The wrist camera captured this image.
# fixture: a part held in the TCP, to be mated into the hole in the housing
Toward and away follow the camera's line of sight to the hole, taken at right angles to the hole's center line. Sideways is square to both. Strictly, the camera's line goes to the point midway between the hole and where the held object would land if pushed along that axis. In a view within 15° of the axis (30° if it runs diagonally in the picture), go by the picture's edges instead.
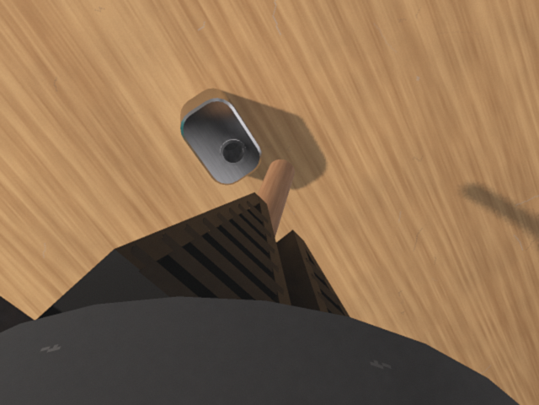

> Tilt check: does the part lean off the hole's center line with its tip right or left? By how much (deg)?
21 degrees right
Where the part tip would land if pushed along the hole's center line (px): [257, 132]
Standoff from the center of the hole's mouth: 59.8 mm
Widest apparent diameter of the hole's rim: 21 px
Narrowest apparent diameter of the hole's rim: 20 px
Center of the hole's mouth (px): [233, 152]
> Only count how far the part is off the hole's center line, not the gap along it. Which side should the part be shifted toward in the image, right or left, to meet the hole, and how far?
Left, 15.0 mm
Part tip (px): [281, 171]
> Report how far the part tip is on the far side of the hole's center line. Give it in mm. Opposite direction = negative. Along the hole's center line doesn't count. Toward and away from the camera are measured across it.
-4.0
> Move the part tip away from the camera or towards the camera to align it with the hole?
Away
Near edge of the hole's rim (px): [228, 143]
